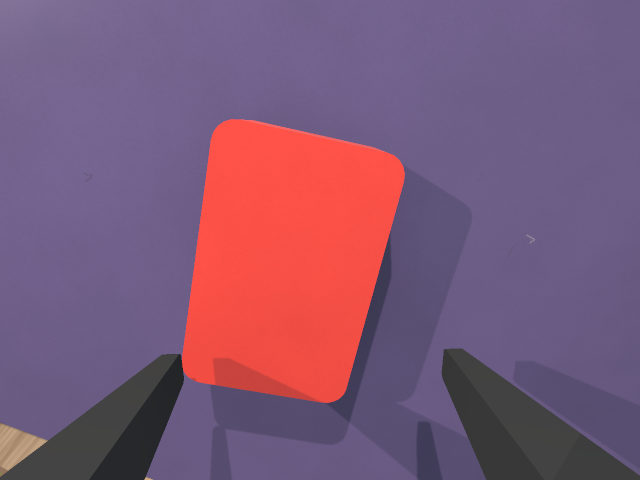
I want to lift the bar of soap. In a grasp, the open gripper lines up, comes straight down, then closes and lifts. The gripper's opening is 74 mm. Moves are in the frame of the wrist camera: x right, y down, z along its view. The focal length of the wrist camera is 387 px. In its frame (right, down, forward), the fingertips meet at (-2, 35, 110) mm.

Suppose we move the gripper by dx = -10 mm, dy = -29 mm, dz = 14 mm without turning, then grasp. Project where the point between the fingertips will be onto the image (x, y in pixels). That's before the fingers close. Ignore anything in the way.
(281, 258)

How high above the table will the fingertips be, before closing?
10 mm

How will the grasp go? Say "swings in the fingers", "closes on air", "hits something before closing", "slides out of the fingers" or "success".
success

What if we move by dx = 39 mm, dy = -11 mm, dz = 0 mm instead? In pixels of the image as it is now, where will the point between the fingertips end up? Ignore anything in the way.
(449, 325)

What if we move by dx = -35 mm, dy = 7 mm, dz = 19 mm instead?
(208, 367)

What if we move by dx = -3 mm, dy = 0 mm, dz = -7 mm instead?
(303, 372)
